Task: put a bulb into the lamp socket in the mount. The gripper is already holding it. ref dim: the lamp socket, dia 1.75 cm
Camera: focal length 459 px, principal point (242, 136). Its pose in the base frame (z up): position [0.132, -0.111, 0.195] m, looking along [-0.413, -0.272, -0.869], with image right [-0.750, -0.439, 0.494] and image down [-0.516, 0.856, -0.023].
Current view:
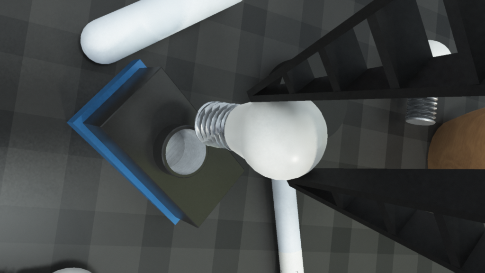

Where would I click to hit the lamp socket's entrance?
(186, 151)

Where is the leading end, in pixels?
(210, 123)

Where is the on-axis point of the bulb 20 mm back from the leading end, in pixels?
(248, 129)

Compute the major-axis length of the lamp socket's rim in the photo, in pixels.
46

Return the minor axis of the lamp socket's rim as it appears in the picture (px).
40

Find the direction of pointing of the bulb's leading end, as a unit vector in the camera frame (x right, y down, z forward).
[-0.70, -0.13, 0.70]

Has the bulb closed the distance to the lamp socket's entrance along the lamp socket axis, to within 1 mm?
No

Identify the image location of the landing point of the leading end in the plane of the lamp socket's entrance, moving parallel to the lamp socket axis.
(200, 121)

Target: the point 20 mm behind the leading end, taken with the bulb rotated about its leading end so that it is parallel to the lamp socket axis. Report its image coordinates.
(242, 127)

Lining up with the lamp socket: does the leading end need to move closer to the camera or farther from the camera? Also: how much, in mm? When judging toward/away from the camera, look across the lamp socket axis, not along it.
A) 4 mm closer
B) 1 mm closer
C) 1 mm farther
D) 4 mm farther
A

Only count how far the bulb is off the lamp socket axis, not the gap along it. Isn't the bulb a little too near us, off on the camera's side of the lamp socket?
No

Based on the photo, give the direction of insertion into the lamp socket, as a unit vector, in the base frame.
[0.16, -0.04, -0.99]

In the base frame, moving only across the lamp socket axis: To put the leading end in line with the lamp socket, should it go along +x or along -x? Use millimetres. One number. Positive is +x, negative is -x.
-1

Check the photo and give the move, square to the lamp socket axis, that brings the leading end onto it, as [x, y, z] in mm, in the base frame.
[-1.1, 12.8, -0.7]

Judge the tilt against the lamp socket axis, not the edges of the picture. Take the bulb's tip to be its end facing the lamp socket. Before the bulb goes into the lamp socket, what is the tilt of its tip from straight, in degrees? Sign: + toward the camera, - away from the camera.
+8.8°

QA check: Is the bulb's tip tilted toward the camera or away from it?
The tip is tilted 8.8° toward the camera.

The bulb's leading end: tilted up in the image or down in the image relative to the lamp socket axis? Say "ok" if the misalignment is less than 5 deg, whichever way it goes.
ok
